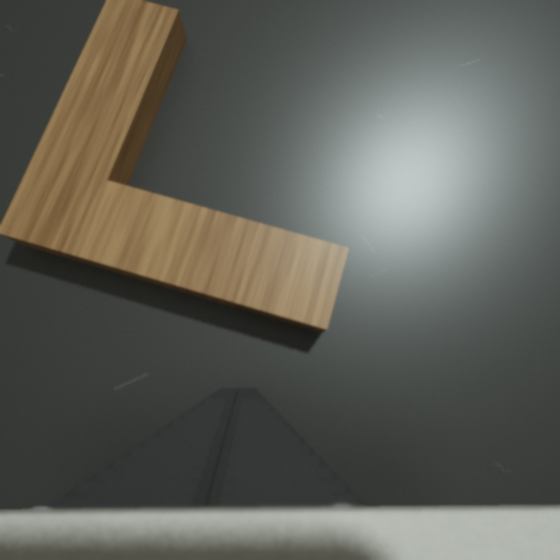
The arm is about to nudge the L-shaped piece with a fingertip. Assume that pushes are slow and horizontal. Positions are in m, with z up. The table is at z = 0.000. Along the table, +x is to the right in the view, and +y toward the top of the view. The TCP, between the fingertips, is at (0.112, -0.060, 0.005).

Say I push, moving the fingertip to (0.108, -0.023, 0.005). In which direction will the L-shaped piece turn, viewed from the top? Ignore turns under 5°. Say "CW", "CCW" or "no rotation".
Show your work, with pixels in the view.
The push goes from (238, 407) to (229, 262).
In the view, it goes mostly up.
The center of mass is at (152, 183).
The push's line passes right of the center of mass.
Pushing up, right of the center of mass, turns it counterclockwise.
Answer: CCW

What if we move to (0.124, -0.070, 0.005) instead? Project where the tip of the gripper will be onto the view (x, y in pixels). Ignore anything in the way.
(287, 450)

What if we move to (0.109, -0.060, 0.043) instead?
(199, 434)
